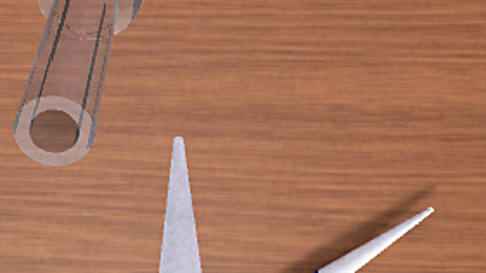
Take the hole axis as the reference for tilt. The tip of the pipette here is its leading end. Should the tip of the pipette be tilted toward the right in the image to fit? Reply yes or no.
yes
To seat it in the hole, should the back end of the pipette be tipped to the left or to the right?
left
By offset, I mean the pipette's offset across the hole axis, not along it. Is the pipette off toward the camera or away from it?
toward
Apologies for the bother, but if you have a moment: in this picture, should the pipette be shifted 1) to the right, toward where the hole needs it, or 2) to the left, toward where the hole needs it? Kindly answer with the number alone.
2
